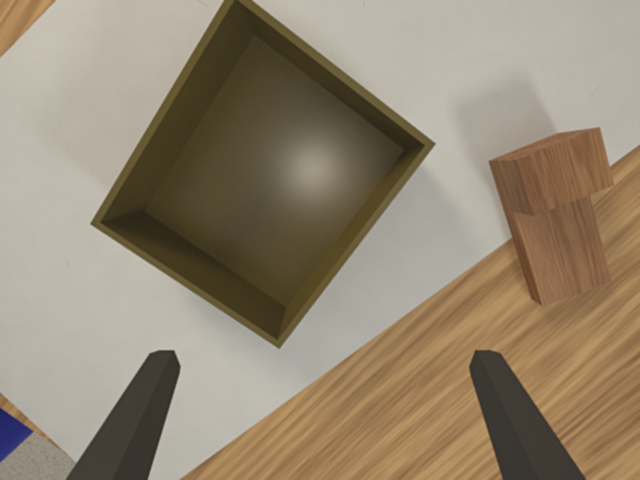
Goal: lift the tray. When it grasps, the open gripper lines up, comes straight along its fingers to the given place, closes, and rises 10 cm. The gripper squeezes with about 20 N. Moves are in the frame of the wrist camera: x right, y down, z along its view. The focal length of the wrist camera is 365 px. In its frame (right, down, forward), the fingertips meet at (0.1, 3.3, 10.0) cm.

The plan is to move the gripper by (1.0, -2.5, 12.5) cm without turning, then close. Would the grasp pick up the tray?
Yes.
